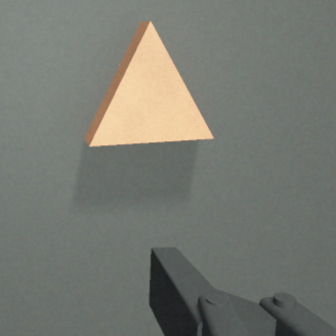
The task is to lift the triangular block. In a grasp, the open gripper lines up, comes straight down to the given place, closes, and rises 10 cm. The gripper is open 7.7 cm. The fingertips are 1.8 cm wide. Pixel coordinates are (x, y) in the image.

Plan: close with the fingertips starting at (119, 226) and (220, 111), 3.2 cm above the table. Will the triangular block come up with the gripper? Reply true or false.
false
